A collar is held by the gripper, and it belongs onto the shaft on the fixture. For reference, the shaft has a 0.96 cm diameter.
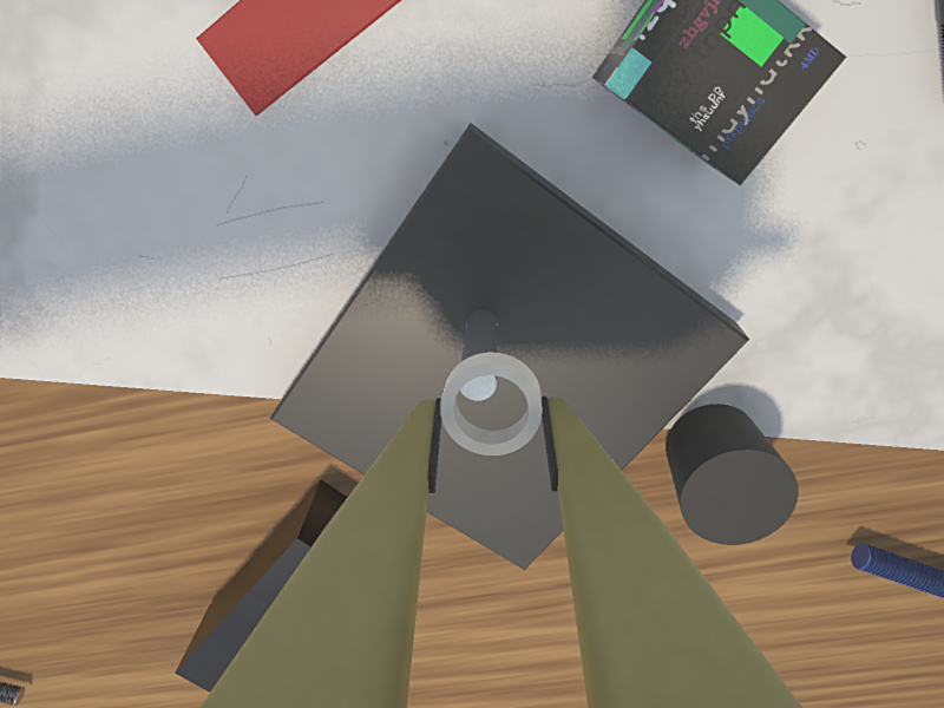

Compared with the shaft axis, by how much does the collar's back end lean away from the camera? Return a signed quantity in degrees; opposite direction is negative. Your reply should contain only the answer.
-4
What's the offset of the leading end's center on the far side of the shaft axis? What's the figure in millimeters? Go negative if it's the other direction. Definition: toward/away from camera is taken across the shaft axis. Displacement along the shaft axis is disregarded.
+3.2
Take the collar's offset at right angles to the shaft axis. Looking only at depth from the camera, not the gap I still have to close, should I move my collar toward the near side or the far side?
Toward the near side.
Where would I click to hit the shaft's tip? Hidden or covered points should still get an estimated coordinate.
[477, 383]
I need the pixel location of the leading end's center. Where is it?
[492, 397]
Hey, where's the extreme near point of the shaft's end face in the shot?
[478, 366]
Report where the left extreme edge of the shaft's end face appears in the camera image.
[458, 382]
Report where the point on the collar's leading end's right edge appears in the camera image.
[541, 401]
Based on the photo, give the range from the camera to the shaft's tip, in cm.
18.0 cm
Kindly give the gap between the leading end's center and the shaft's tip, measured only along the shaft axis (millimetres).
1.1 mm
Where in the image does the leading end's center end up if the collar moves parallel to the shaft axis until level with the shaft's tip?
[492, 395]
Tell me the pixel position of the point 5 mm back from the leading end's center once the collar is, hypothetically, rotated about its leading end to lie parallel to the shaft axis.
[492, 407]
